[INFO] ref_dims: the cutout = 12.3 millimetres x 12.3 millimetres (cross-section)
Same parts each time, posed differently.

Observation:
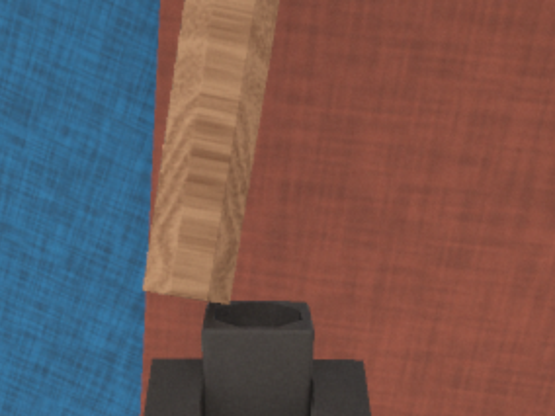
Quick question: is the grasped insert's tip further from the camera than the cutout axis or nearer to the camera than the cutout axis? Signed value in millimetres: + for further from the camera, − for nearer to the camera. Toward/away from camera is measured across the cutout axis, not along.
-1
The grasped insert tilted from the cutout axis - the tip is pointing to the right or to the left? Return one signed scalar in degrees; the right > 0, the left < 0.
-10
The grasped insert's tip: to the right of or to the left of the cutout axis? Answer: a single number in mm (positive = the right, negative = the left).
-10
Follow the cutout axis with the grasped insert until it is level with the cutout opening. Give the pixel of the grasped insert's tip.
x=185, y=316

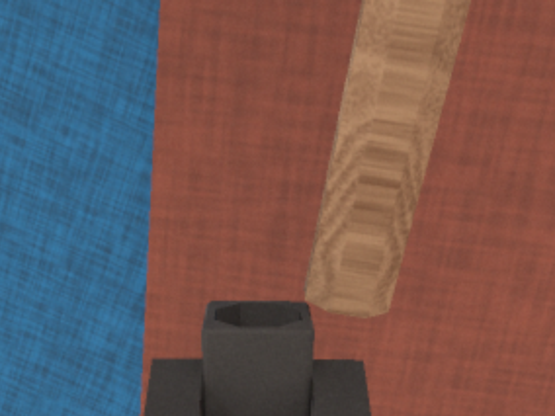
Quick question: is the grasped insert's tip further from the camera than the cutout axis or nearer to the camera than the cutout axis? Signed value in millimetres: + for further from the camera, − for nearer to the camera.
+4
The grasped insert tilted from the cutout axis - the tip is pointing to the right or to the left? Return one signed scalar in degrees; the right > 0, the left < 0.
-9
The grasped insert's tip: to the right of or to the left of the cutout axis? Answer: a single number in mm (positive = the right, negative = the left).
+13
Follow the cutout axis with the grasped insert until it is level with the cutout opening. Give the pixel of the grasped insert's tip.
x=344, y=308

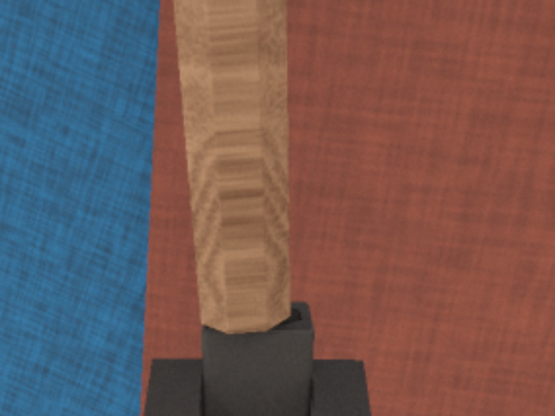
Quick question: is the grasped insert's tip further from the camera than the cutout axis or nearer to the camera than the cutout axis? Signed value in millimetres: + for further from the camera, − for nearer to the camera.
-4
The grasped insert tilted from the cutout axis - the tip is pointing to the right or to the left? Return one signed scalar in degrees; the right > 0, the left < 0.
+3
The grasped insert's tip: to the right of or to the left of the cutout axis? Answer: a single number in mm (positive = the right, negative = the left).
-2
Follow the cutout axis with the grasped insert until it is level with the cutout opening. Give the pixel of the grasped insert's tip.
x=244, y=323

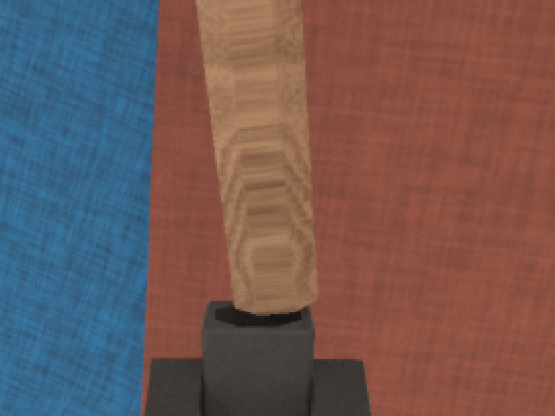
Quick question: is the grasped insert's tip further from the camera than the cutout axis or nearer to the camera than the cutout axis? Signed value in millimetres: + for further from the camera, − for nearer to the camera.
+5
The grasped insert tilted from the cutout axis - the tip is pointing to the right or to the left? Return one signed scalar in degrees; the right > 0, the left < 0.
+6
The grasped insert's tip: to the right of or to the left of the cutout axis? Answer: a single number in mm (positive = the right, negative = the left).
+2
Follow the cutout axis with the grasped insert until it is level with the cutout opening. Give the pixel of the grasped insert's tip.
x=274, y=305

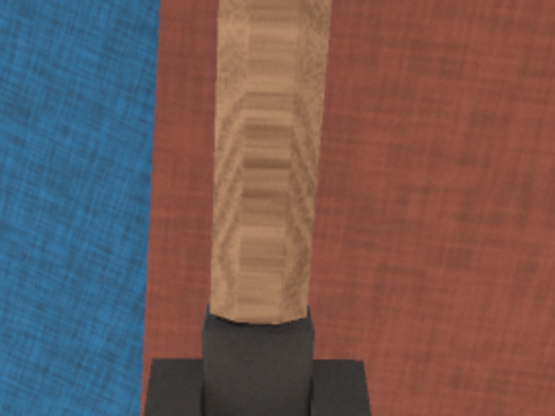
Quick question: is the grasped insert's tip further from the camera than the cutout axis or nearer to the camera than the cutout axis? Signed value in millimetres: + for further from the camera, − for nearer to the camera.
-12
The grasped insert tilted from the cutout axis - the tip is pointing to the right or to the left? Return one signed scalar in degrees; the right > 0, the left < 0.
-2
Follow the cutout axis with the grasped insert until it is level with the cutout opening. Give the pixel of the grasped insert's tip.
x=257, y=339

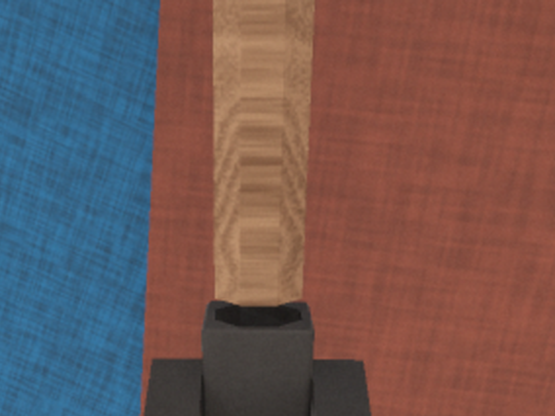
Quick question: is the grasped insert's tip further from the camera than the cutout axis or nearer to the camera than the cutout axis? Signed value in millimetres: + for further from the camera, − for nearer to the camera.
0
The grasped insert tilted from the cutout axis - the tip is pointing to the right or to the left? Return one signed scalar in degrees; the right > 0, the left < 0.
0
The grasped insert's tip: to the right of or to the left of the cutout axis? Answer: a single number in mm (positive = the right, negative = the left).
0
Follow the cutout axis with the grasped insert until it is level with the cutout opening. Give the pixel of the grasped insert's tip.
x=257, y=314

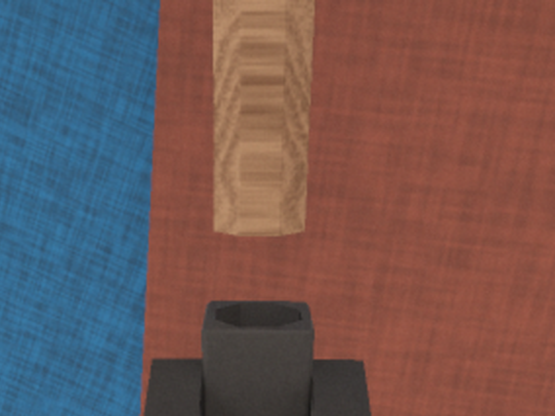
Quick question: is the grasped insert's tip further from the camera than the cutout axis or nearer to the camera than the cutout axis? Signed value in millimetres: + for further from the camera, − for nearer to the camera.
0
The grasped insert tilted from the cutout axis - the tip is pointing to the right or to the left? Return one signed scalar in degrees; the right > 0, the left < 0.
0
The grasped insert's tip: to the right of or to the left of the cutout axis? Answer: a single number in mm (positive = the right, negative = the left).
0
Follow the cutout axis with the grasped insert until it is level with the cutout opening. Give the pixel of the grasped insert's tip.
x=257, y=314

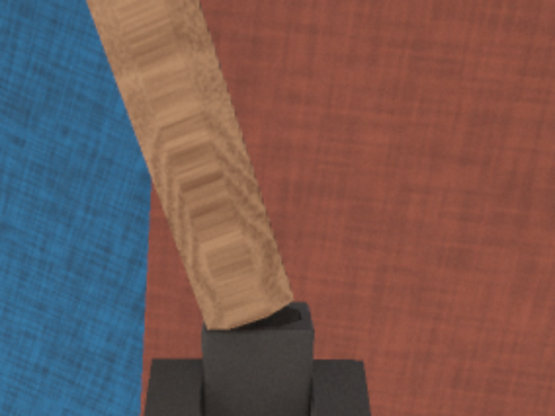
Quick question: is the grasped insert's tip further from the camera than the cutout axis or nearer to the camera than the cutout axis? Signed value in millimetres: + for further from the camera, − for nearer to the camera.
-6
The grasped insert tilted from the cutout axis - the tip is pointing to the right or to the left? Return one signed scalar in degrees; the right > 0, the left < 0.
+19
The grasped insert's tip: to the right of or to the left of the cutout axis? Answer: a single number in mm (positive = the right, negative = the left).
-1
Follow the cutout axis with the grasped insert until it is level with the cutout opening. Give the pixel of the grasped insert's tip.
x=250, y=326
